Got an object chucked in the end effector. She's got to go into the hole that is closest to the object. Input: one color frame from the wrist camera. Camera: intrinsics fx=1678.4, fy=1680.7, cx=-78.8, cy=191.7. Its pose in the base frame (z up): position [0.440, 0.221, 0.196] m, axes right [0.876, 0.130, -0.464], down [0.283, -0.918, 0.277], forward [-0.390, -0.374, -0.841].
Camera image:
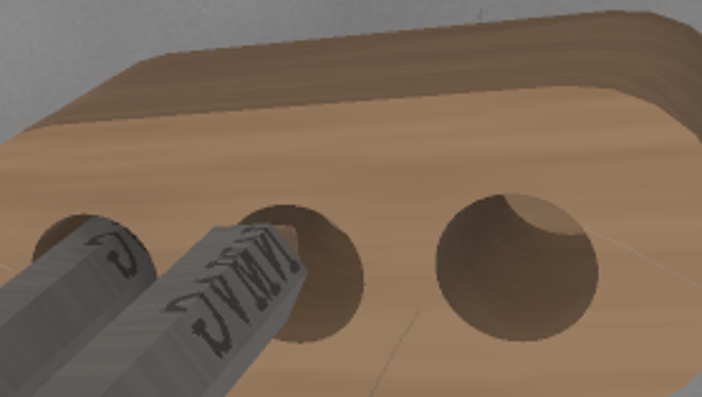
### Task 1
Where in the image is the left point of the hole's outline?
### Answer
(220, 262)
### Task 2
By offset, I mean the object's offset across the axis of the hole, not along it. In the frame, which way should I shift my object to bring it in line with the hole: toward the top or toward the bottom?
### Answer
bottom
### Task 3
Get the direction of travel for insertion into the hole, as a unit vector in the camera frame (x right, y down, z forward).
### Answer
[0.46, -0.28, 0.84]
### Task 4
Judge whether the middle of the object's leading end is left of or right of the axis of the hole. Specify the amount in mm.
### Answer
0.4 mm right
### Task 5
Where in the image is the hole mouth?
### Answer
(290, 274)
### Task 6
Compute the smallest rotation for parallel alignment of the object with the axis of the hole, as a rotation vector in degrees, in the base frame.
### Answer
[0, 0, 0]
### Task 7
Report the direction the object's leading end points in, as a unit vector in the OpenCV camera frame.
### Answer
[0.46, -0.28, 0.84]
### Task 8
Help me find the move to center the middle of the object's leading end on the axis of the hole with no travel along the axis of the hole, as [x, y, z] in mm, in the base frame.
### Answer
[0.4, -5.4, 0.0]
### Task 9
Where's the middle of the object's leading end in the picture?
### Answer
(290, 231)
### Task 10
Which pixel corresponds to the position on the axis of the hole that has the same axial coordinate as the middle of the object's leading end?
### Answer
(282, 284)
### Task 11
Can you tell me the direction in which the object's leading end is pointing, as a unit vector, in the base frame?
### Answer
[0.00, 0.00, -1.00]
